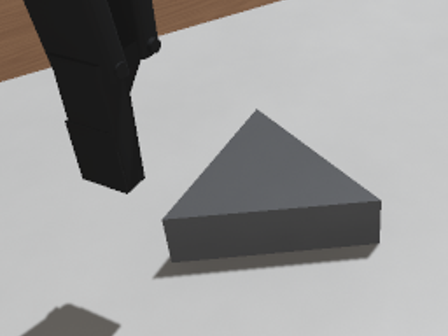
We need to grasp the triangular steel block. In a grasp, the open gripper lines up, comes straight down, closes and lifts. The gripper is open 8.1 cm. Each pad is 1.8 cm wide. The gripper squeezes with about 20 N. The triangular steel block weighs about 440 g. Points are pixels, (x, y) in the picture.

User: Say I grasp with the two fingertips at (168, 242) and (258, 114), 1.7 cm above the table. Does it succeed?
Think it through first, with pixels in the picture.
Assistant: Way in: clear.
The fingers overlap it by 0.5 cm from their tips.
Width at the pads: 7.2 cm
Once gripped, the pads press on it head-on.
Weight: about 440 g
Center of mass: (268, 192), 2.0 cm horizontally from the middle of where it's gripped
The pads can hold that.
Answer: Yes.
